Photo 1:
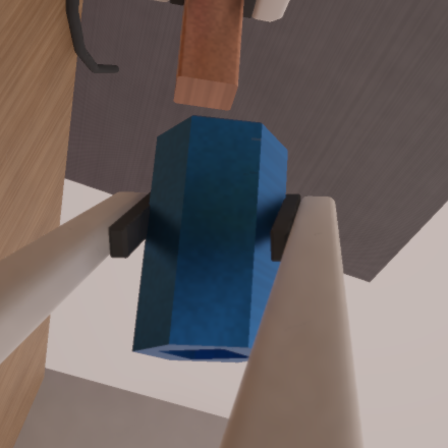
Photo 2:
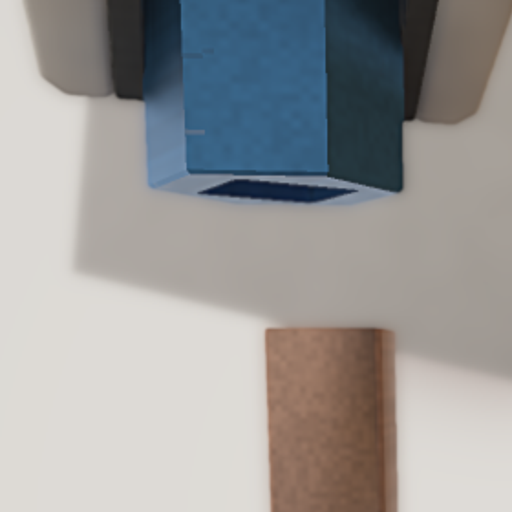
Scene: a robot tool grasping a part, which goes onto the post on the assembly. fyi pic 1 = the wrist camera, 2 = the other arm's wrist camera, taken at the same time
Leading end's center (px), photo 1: (223, 141)
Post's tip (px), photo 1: (205, 94)
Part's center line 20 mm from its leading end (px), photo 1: (213, 268)
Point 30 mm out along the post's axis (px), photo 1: (189, 271)
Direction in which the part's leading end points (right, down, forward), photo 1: [0.01, -0.94, 0.34]
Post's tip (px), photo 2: (332, 328)
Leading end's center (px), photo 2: (276, 192)
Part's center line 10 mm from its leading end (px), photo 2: (273, 58)
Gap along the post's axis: 10.4 mm
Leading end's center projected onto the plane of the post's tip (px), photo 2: (281, 326)
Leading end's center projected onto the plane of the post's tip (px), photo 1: (228, 82)
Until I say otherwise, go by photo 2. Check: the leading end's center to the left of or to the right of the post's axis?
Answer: Left
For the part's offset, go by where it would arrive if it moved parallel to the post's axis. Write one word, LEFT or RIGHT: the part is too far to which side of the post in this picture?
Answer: LEFT
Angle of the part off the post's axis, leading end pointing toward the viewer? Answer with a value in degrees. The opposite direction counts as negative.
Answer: 0
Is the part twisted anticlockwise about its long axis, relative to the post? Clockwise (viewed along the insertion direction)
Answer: Yes
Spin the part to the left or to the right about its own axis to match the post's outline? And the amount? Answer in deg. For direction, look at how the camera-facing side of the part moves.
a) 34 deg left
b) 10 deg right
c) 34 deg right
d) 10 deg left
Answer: a
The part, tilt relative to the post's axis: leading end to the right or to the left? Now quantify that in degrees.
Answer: 0 deg
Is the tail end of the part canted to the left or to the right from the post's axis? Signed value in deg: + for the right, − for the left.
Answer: 0
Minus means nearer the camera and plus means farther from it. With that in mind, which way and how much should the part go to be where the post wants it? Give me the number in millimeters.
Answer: +4.3 mm
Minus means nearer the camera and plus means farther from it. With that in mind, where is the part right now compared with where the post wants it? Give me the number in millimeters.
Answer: -4.3 mm
